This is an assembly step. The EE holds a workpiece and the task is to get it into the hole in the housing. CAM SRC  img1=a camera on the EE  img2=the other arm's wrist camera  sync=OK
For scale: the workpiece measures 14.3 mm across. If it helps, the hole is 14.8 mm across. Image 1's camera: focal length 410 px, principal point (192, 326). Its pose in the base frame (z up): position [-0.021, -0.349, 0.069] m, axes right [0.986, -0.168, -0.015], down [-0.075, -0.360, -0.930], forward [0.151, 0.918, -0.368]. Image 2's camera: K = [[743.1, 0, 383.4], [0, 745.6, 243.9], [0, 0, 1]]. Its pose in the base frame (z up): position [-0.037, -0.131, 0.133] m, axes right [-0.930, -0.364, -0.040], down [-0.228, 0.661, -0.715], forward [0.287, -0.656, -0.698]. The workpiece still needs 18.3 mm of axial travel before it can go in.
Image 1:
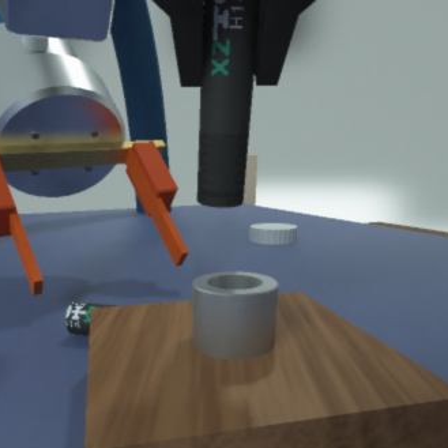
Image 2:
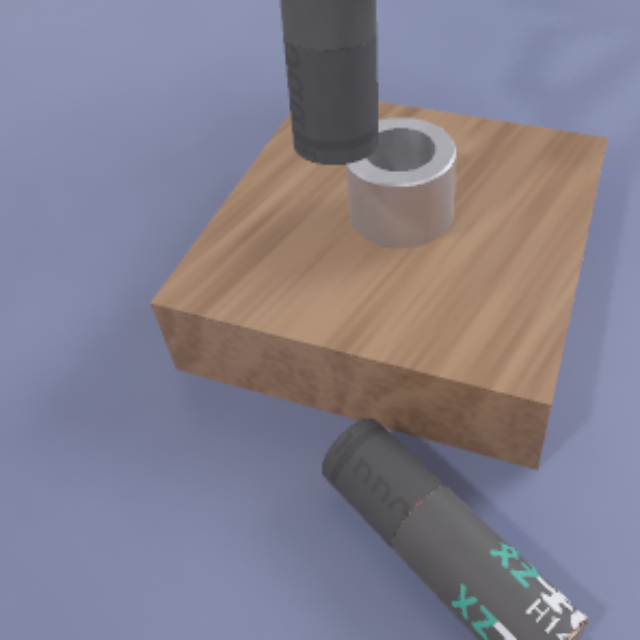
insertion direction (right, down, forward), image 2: [0.04, 0.71, 0.70]
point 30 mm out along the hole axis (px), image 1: (237, 161)
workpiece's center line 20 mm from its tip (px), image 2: (329, 29)
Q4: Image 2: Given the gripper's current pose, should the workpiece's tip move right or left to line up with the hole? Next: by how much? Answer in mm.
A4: right, 12 mm
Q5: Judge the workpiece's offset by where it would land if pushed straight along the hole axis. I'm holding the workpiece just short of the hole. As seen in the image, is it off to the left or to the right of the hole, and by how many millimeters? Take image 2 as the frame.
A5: To the left, 12 mm
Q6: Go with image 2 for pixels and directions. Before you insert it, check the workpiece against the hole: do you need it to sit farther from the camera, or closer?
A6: Farther
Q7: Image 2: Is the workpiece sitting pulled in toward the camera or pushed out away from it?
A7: Pulled in toward the camera, 22 mm.
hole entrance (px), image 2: (399, 149)
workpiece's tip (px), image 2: (336, 145)
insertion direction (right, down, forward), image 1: [0.01, 0.93, 0.37]
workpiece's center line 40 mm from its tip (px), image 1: (229, 47)
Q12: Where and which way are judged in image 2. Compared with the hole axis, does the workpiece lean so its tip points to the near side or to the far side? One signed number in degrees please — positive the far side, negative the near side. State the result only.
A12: -7
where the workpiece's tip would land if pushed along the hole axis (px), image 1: (219, 261)
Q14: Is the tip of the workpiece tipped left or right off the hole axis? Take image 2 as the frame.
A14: left
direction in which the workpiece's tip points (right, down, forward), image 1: [-0.03, 0.88, 0.48]
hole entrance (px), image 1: (234, 281)
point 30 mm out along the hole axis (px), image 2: (395, 13)
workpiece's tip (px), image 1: (219, 203)
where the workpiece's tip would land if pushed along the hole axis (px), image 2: (344, 225)
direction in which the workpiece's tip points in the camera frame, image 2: [0.01, 0.80, 0.60]
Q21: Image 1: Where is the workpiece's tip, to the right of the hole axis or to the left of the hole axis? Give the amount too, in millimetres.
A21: left, 5 mm
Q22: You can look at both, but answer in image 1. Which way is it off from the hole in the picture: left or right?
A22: Left
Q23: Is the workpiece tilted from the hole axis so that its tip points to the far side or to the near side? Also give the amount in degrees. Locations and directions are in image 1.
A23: far side, 7°
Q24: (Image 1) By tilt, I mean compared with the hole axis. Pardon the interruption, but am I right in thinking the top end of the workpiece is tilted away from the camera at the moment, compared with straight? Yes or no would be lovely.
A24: No
